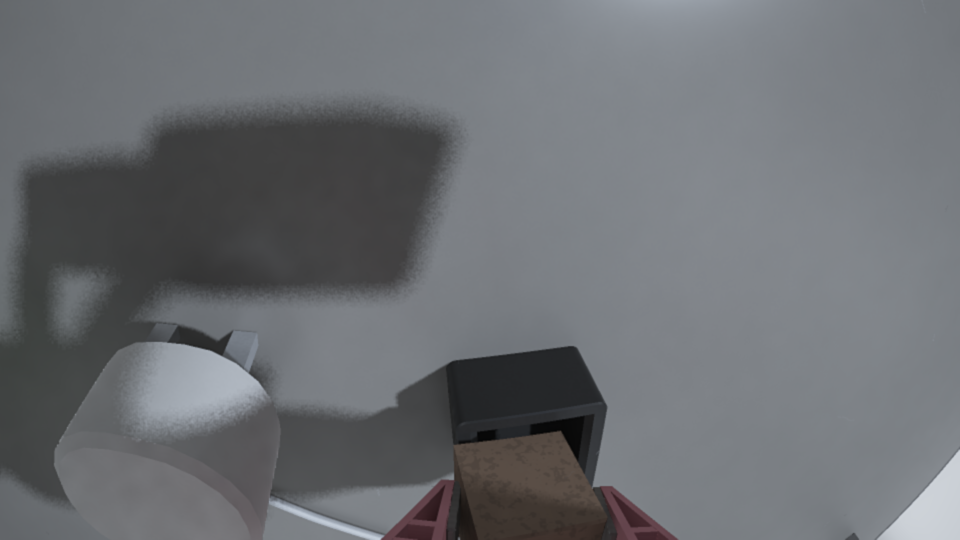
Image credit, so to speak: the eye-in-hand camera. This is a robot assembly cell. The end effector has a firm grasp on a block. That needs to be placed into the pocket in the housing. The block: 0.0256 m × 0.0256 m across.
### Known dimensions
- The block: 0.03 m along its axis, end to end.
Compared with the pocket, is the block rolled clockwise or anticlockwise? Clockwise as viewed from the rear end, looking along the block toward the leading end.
Clockwise
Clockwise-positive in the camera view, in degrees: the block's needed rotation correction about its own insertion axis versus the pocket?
-4°
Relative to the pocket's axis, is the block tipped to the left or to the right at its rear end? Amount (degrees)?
5° right
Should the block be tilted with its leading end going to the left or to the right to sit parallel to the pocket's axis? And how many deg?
5° right
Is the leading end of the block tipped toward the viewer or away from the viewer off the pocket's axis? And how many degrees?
6° away
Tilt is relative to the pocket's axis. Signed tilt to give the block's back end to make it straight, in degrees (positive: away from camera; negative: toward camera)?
+6°
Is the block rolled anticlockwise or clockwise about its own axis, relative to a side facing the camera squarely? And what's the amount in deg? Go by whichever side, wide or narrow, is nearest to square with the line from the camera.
16° clockwise
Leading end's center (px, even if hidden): x=505, y=475
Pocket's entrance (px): x=531, y=464
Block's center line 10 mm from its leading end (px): x=515, y=504
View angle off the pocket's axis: 52°
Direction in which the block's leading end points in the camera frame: [-0.20, -0.35, 0.91]
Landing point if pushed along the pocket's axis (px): x=503, y=469
